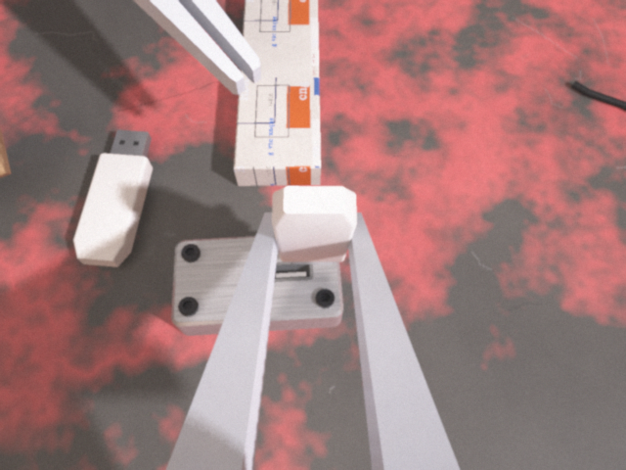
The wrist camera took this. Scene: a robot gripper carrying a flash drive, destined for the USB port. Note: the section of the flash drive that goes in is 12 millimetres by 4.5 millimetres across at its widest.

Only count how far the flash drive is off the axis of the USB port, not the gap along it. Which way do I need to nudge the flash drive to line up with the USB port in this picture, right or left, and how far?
Left, 6.8 mm

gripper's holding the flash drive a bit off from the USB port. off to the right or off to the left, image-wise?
to the right

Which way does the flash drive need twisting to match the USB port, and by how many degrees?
Counterclockwise, 3°

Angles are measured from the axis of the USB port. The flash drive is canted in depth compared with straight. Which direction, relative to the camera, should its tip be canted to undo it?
Toward the camera

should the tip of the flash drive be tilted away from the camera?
no
